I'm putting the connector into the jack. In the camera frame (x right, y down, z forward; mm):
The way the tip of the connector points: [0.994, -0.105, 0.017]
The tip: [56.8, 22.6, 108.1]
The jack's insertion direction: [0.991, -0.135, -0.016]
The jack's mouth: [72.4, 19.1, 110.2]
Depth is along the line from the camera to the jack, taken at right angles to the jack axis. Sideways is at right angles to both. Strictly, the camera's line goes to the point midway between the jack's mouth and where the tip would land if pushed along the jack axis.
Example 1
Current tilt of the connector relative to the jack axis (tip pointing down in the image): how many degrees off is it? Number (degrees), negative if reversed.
1
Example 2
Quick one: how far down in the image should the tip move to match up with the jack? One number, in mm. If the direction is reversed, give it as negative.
-2.0
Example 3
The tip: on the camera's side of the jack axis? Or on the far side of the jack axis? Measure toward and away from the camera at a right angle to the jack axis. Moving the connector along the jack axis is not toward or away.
Camera's side
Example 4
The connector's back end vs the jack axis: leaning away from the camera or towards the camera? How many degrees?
Towards, 2 deg
